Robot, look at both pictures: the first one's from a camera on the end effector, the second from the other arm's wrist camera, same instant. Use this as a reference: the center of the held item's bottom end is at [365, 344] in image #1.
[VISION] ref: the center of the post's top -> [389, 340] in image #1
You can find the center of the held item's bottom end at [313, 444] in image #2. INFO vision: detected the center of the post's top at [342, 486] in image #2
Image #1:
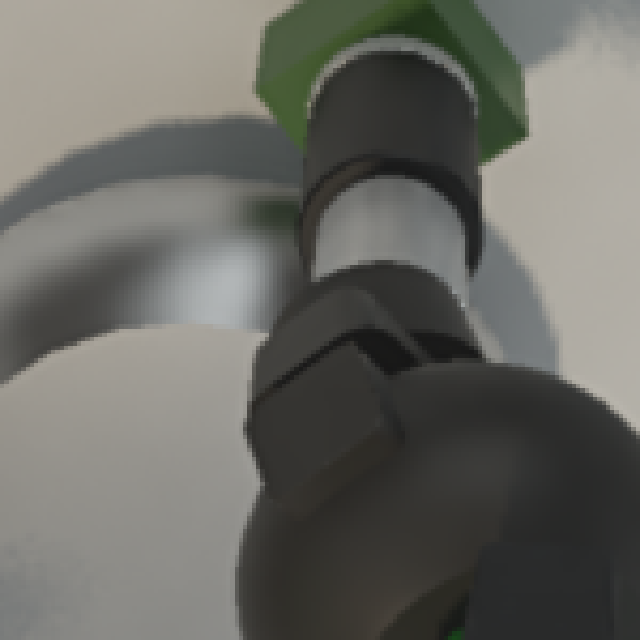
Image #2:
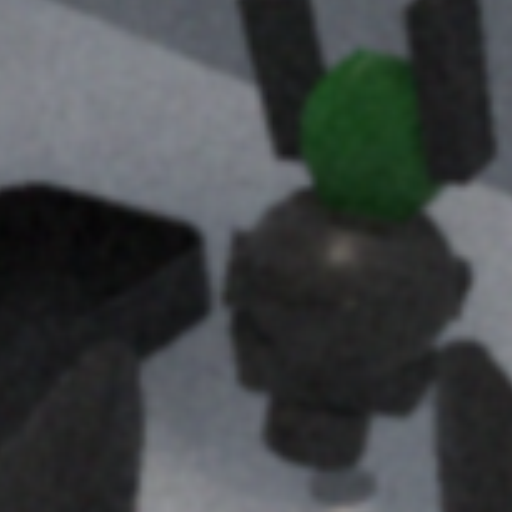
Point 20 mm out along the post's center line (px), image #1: [387, 427]
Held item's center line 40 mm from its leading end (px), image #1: [466, 582]
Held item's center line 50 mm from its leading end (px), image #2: [362, 224]
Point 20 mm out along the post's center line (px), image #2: [336, 411]
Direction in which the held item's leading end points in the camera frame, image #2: [-0.21, 0.84, 0.51]
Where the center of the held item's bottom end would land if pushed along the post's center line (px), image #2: [316, 484]
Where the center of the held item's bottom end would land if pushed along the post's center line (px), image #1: [367, 299]
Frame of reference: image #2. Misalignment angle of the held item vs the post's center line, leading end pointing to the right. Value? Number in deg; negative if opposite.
-16
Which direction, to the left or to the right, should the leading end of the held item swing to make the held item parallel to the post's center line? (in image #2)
Right
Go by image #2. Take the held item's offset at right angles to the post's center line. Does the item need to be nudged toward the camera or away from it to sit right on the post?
Toward it
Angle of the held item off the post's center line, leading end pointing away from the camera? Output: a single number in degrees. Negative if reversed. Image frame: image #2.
-7
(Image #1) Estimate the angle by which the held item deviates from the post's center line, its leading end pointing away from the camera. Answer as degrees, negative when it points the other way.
-8
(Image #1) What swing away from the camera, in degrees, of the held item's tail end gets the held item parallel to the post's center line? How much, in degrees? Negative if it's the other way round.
-8
